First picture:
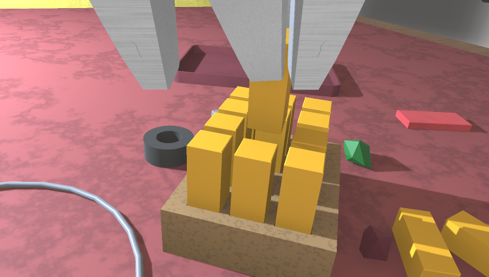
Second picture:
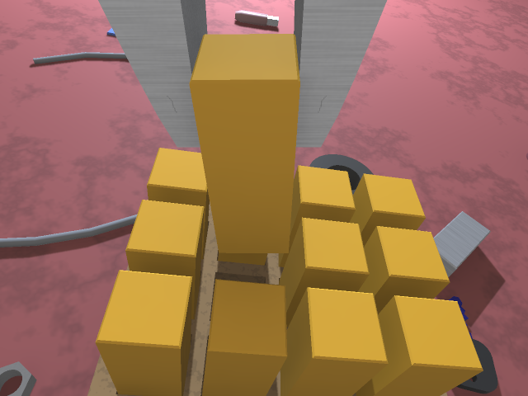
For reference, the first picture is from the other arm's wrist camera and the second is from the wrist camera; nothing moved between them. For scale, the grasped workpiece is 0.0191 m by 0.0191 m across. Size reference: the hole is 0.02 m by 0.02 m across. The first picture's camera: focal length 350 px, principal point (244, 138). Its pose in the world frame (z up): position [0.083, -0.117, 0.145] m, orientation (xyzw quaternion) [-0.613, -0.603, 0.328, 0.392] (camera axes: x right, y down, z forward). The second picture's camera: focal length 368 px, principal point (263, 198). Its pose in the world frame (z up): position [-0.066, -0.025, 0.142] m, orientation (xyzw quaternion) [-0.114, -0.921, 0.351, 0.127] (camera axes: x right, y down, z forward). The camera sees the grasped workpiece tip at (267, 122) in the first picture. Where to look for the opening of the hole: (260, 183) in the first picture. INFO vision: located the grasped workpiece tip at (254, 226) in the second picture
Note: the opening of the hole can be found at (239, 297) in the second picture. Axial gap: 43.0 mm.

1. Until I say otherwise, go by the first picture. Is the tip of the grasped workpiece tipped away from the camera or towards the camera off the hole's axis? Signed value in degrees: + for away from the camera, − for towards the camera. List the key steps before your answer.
Tip at (267, 122)
20 mm back along its center line: (270, 91)
If it were straight, that would be at (271, 89)
The difference has a component of 2.1 px towards the camera
At about 0.65 px/mm, that's 2.1 / 0.65 = 3.2 mm
Its back end leans asin(3.2 / 20) = 9° that way, so its tip points away from the camera
Final answer: +9
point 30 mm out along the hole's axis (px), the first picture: (265, 142)
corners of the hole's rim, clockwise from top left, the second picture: (215, 272), (265, 276), (265, 325), (209, 320)
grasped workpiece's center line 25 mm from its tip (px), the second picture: (251, 162)
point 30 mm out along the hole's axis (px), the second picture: (249, 252)
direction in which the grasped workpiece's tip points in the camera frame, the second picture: [0.01, 0.68, 0.74]
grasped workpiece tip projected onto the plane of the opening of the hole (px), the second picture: (239, 297)
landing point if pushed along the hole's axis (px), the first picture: (260, 183)
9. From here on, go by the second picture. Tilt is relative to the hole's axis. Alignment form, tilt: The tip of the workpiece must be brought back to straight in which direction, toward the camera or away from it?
The tip must be brought back 2° toward the camera.
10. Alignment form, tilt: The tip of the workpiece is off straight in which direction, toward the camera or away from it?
The tip is off straight by 2° away from the camera.
